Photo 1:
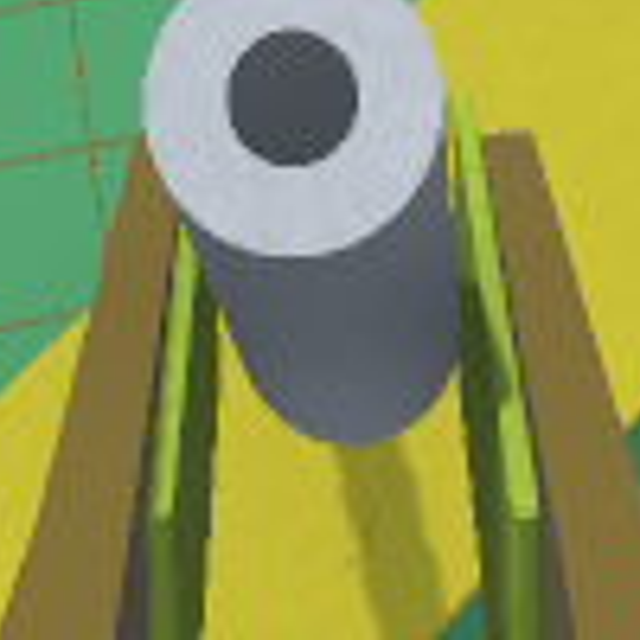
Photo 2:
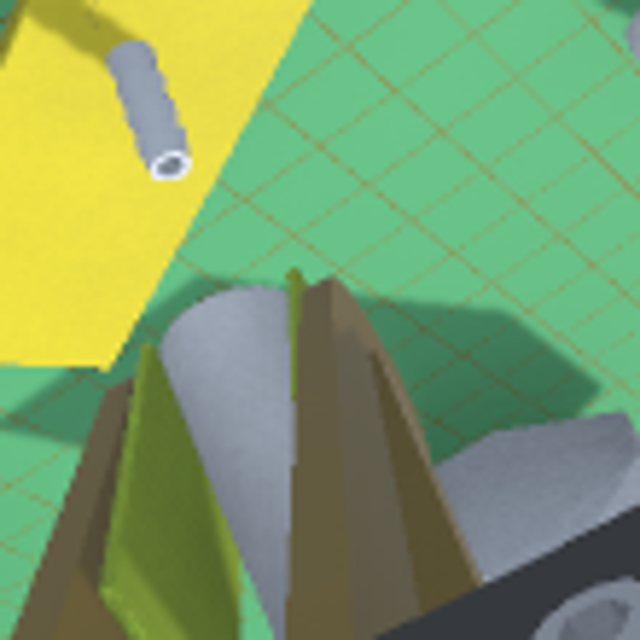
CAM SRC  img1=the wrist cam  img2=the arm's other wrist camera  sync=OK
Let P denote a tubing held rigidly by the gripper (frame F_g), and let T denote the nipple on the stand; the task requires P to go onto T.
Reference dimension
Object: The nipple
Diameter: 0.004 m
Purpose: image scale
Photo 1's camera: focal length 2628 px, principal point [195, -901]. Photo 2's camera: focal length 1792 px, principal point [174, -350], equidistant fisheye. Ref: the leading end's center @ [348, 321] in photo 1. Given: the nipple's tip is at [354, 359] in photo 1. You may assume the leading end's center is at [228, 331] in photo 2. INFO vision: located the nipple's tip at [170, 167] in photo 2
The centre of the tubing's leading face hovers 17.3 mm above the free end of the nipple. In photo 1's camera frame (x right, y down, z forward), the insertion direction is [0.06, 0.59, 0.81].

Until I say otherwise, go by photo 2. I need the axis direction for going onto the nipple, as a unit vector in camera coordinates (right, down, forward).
[-0.27, -0.50, 0.82]
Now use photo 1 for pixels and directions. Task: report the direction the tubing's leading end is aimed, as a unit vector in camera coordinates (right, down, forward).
[0.10, 0.59, 0.80]
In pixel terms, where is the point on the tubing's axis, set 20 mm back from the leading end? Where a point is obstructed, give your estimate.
[320, 209]
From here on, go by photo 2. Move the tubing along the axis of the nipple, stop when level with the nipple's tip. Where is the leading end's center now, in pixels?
[162, 154]
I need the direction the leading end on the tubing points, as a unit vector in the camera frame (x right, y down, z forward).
[-0.30, -0.48, 0.82]
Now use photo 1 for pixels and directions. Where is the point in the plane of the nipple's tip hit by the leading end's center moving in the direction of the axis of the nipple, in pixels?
[353, 396]
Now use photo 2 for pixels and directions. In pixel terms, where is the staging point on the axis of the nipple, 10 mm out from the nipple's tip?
[207, 265]
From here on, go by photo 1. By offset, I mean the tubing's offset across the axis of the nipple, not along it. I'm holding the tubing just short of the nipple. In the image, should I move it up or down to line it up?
up
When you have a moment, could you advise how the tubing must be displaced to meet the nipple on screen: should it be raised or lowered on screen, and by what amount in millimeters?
Raised, 2 mm
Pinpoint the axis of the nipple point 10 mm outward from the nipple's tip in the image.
[352, 315]
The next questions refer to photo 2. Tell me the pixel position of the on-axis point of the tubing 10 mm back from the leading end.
[278, 444]
